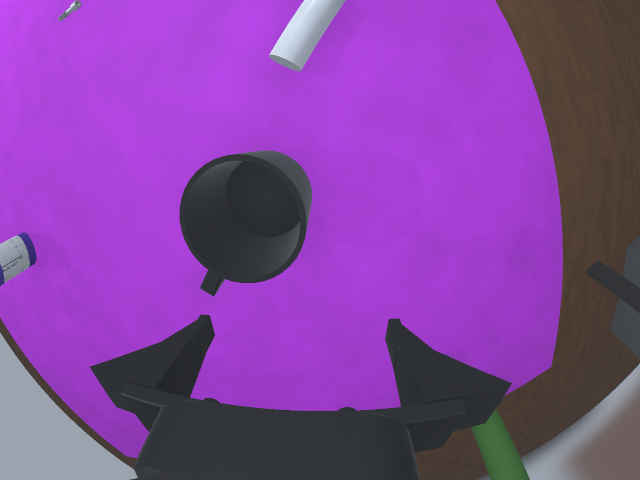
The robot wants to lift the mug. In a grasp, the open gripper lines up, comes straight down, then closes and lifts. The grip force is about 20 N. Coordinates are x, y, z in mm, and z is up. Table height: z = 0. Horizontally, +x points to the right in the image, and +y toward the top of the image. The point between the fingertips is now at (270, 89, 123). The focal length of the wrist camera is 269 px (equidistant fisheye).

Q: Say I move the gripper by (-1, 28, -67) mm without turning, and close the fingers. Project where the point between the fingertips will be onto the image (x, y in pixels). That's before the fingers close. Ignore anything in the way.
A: (304, 224)

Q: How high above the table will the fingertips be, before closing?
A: 56 mm

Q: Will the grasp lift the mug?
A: Yes
